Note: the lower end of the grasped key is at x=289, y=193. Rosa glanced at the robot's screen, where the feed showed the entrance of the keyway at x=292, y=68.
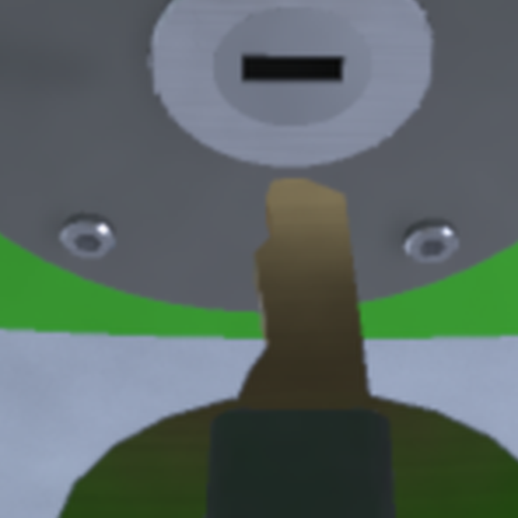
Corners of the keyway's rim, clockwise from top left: x=241, y=54, x=344, y=55, x=342, y=82, x=241, y=81
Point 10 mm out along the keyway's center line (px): x=295, y=144
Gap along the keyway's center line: 16 mm
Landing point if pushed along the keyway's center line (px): x=285, y=66
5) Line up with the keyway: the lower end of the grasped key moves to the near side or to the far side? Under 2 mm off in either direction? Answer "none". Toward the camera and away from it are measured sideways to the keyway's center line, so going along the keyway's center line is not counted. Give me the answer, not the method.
none
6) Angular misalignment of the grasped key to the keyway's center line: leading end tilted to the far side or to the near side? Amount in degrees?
Far side, 19°
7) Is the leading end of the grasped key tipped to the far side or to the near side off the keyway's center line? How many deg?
Far side, 19°
